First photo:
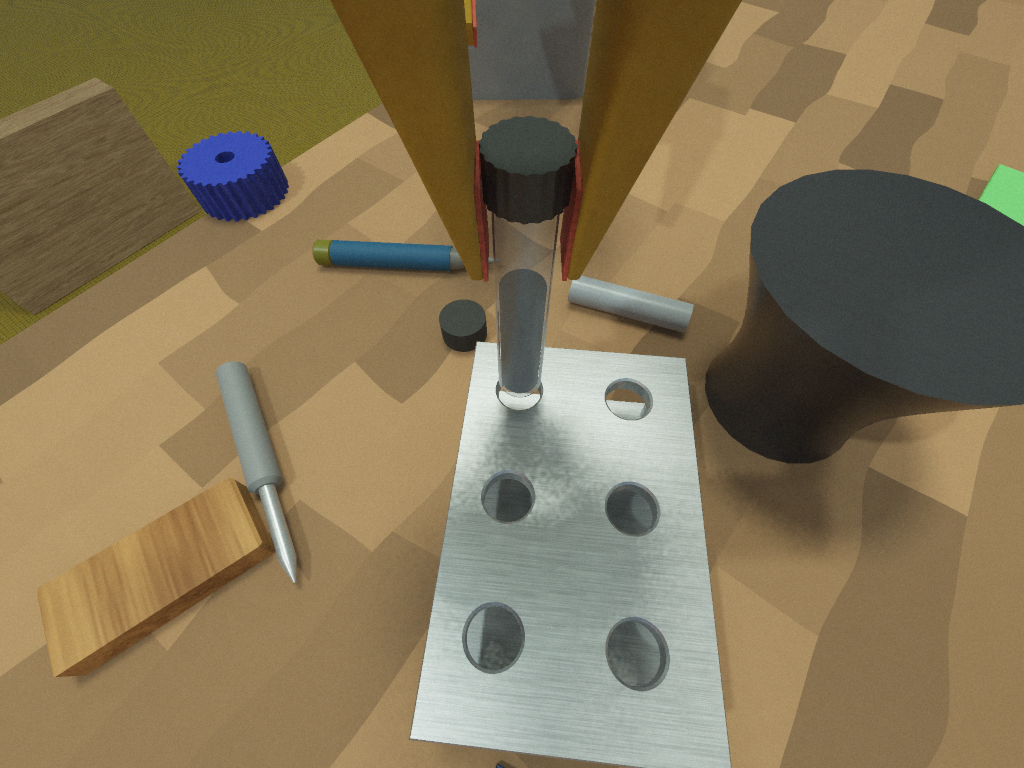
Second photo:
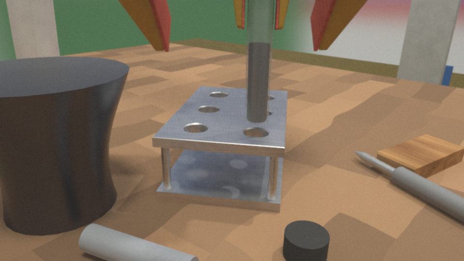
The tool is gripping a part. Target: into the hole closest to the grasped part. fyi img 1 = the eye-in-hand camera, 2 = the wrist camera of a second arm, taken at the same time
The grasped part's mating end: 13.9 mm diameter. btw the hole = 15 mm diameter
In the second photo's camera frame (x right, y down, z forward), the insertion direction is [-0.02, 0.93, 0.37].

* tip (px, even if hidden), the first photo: [519, 380]
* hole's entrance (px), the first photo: [519, 389]
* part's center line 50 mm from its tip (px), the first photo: [523, 271]
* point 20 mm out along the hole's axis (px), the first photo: [520, 357]
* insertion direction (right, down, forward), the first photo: [0.00, 0.51, 0.86]
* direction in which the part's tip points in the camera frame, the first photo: [-0.01, 0.50, 0.86]
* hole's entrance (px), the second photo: [256, 132]
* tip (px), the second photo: [256, 120]
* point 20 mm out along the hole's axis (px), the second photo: [257, 100]
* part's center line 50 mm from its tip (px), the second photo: [259, 34]
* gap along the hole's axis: 7.0 mm
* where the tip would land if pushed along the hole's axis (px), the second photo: [256, 131]
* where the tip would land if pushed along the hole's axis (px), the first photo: [519, 390]

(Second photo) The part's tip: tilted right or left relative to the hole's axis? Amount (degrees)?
0 degrees

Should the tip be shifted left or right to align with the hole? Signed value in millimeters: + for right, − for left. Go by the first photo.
0.0
